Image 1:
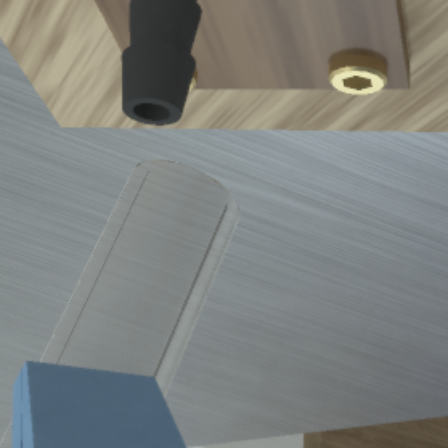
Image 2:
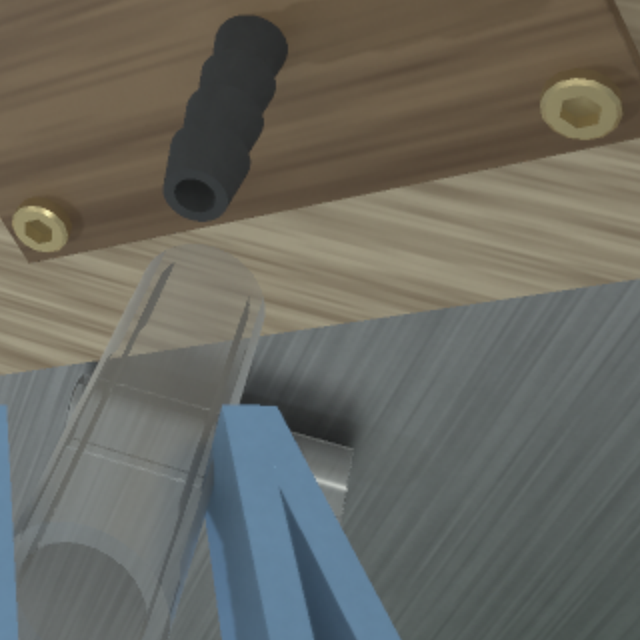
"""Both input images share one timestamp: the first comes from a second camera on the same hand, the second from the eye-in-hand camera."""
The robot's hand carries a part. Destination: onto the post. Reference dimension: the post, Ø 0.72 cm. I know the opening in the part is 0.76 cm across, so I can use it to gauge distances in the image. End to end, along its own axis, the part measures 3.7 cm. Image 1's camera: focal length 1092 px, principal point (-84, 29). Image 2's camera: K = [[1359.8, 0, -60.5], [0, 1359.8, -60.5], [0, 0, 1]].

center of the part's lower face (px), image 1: (185, 192)
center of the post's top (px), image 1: (151, 112)
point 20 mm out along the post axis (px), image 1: (124, 317)
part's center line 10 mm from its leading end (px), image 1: (143, 287)
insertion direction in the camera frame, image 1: [0.22, -0.85, 0.47]
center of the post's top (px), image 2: (194, 195)
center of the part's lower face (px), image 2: (202, 300)
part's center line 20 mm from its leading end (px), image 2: (147, 436)
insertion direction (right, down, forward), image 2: [0.38, -0.48, 0.79]
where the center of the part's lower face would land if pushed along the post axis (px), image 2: (224, 233)
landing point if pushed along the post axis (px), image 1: (195, 108)
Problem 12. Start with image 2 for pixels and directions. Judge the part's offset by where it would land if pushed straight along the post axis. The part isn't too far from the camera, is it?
Yes, it is.
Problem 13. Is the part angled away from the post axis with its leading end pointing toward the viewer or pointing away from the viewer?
away
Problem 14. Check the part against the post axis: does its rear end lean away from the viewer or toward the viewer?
toward
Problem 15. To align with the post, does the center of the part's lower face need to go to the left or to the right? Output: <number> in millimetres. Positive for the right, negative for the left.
-3
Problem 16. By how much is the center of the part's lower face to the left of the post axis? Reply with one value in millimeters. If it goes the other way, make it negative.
-3
